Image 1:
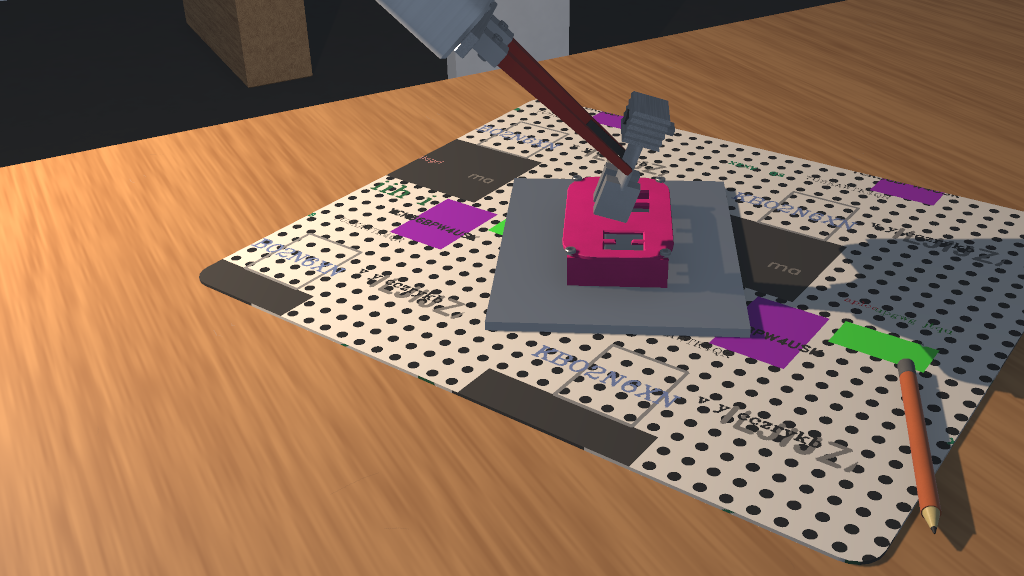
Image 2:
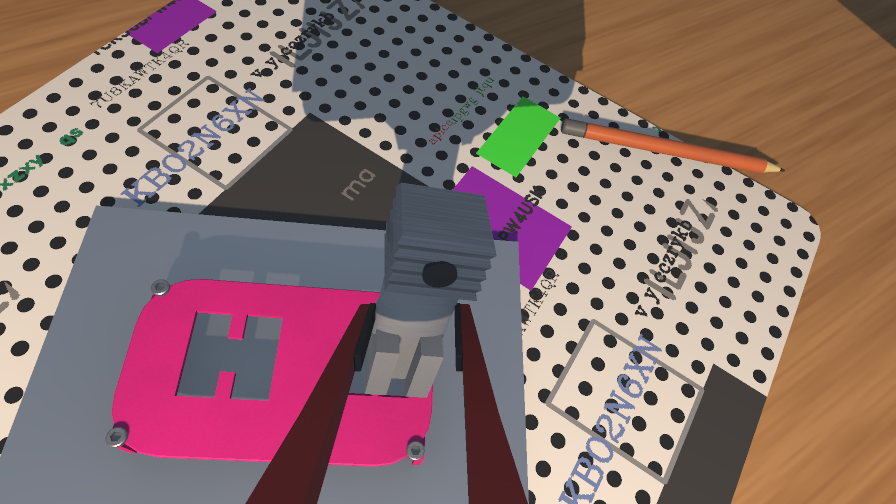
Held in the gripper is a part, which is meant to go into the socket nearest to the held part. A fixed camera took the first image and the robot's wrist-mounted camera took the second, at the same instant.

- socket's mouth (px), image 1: (623, 240)
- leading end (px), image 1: (609, 209)
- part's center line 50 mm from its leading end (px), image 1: (638, 137)
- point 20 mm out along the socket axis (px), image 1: (624, 209)
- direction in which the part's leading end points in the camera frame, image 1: [-0.27, 0.75, 0.60]
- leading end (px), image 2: (395, 370)
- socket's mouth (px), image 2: (378, 363)
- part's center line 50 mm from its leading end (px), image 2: (428, 270)
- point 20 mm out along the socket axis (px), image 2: (379, 346)
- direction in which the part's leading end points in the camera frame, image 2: [-0.25, 0.70, 0.67]
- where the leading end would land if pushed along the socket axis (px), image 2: (392, 387)
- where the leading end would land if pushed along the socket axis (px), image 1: (608, 244)
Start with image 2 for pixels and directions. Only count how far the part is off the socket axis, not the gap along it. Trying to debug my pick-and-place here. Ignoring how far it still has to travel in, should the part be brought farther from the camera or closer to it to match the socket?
Farther
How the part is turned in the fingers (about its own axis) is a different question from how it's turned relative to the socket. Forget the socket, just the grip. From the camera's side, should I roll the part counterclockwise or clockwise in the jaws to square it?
clockwise
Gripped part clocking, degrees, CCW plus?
+4.6°
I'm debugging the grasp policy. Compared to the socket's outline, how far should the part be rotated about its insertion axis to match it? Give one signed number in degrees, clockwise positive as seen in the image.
2.6°
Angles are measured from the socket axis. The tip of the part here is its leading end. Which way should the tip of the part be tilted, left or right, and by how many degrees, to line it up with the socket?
Right, 6.1 degrees
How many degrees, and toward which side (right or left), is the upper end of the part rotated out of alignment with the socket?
6.1° to the right
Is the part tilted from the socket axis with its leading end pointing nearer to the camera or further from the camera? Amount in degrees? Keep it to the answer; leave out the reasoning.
nearer, 18.1°
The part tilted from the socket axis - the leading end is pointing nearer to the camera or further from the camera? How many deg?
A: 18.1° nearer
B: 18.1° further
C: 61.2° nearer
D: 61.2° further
A
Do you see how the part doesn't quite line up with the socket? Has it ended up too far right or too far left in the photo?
It's ended up too far right.
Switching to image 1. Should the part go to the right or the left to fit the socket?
It should go to the right.
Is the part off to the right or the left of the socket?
It's off to the left.
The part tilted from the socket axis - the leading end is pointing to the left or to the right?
left
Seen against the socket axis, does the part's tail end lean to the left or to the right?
right
